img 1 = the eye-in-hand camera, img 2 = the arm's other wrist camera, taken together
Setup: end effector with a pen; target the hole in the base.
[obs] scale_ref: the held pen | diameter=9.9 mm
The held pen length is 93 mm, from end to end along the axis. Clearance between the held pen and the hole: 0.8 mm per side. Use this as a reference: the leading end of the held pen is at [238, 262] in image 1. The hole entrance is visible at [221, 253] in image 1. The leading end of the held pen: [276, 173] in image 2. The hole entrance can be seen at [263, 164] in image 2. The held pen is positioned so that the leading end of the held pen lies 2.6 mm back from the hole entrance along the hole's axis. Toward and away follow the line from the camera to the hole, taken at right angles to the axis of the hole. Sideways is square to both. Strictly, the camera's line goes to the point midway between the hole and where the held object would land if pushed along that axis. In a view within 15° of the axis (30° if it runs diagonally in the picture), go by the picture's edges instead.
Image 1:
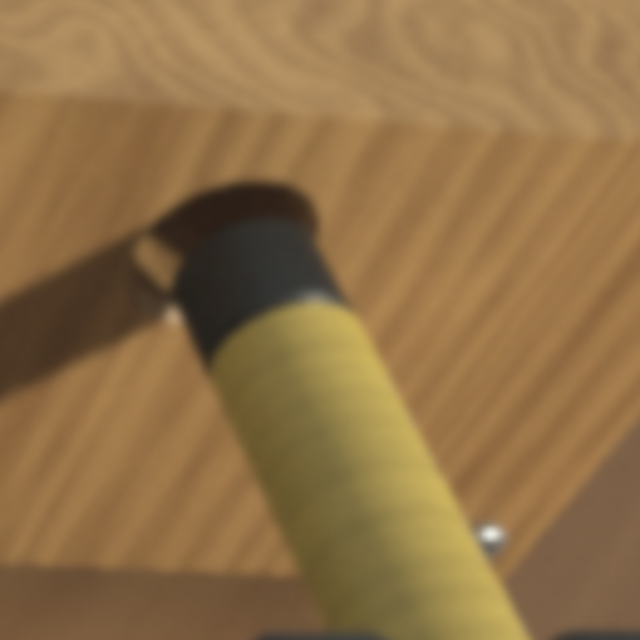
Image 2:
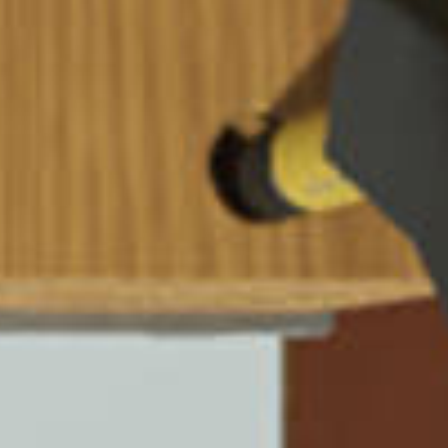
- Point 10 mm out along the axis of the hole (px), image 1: [271, 352]
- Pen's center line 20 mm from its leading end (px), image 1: [344, 475]
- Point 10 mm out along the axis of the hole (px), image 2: [304, 150]
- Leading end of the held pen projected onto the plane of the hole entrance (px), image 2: [266, 177]
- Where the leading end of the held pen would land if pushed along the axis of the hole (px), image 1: [225, 238]

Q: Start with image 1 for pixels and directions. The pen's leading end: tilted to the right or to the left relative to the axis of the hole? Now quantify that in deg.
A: 1° right

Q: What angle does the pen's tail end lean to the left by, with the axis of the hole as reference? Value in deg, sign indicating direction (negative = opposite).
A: 1

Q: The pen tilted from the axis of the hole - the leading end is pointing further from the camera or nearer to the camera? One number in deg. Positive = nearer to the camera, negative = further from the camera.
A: 0
